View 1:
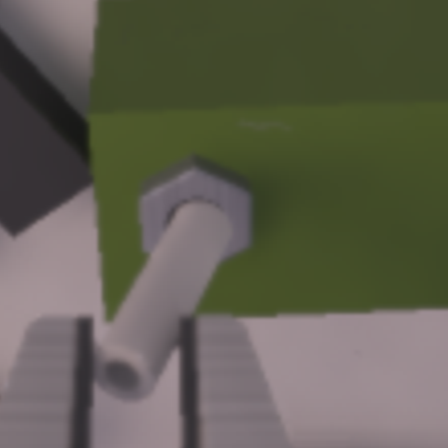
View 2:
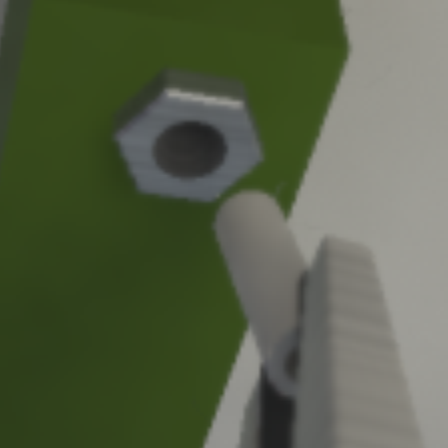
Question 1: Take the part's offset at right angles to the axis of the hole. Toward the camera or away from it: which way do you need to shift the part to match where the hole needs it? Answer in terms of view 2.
Toward
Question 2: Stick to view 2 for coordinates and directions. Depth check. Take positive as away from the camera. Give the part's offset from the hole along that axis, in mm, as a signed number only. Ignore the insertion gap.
+2
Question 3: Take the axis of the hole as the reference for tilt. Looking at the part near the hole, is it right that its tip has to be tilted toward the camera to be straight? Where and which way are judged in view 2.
Yes
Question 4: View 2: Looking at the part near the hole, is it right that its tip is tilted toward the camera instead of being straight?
No
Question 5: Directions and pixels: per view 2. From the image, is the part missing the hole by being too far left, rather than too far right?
No
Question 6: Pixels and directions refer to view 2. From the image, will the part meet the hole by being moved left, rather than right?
Yes
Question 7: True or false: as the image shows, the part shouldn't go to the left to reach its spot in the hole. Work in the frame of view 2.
False
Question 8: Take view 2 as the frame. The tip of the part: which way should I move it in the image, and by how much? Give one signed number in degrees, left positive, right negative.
-7°
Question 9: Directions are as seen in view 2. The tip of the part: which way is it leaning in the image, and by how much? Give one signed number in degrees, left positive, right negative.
7°
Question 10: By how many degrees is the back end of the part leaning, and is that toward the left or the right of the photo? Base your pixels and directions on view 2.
7°, toward the right.
